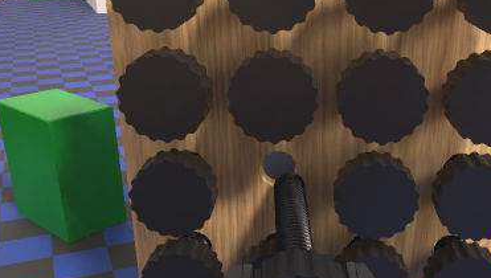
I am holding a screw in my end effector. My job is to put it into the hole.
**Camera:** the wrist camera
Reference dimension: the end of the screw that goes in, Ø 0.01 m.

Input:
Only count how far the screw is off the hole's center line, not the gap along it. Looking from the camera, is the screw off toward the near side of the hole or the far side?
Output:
Far side
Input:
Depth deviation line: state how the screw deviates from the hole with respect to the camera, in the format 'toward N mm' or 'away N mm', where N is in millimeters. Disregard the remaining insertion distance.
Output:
away 3.8 mm
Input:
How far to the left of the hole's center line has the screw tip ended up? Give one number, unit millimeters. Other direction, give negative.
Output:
-4.0
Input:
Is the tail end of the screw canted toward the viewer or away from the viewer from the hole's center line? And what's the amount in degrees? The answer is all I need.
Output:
7 degrees away
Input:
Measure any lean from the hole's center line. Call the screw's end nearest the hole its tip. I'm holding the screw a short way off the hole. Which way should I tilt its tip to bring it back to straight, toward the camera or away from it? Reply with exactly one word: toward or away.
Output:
away
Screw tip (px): (289, 185)
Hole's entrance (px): (278, 169)
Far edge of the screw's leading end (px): (287, 197)
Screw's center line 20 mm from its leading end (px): (292, 221)
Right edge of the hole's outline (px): (295, 171)
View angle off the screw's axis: 31 degrees
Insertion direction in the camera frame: [0.01, -0.40, 0.92]
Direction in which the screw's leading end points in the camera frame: [-0.07, -0.52, 0.85]
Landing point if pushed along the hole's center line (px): (289, 181)
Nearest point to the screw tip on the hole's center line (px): (277, 172)
